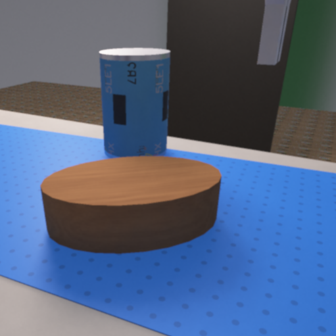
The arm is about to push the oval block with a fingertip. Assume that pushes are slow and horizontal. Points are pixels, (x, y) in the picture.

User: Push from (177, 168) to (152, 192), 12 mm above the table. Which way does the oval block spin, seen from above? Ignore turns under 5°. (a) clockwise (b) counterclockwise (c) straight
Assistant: c
